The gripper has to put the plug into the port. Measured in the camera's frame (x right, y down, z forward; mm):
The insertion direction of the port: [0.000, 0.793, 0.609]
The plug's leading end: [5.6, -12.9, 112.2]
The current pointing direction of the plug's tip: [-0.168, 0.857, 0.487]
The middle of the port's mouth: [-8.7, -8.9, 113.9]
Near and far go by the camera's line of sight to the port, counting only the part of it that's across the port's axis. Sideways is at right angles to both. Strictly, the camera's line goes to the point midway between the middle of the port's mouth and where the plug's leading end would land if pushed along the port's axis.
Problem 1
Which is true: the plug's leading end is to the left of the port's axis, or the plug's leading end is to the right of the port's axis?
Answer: right

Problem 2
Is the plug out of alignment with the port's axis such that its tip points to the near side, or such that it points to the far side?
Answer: near side

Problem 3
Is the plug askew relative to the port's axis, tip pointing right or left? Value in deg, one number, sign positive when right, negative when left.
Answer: -10
